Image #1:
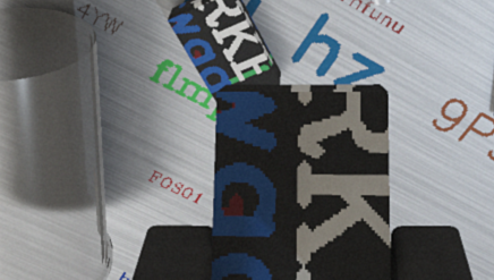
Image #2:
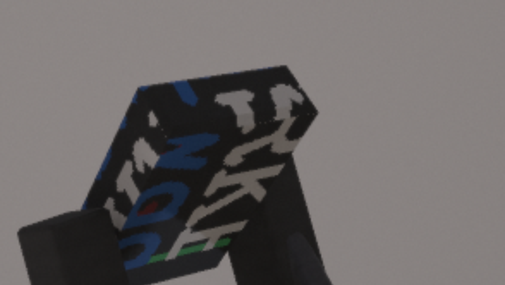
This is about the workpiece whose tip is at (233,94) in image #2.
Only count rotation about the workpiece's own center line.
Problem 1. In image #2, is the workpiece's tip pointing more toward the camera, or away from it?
Toward
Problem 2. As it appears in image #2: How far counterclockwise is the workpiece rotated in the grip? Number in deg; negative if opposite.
-7
